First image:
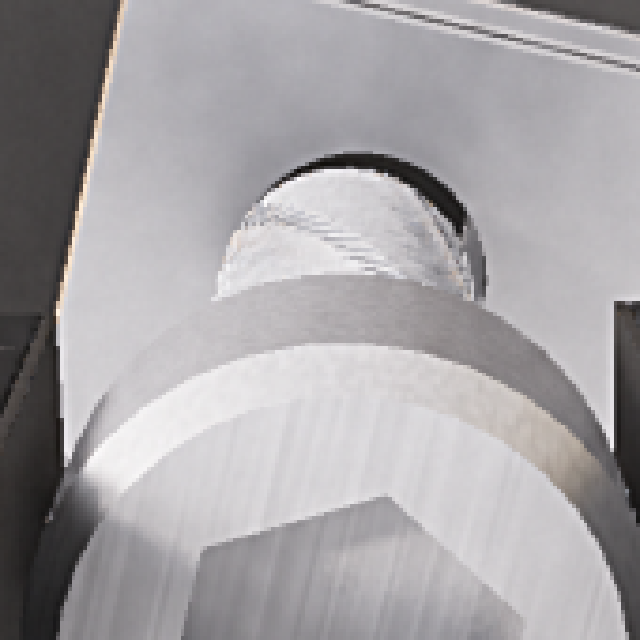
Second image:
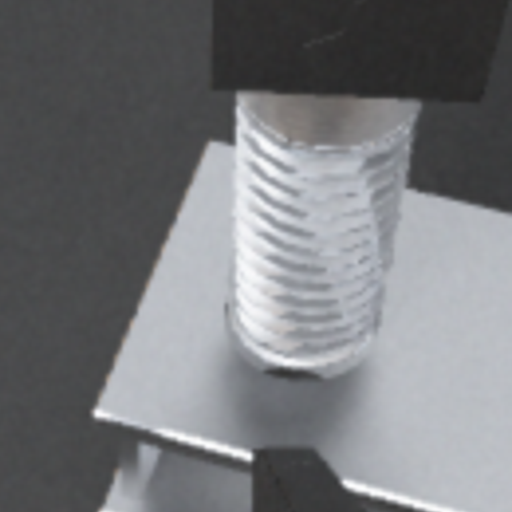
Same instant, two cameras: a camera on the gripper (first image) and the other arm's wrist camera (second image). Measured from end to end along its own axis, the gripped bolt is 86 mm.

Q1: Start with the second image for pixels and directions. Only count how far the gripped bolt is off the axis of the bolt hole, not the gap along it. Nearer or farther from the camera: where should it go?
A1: farther
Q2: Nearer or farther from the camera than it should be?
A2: nearer
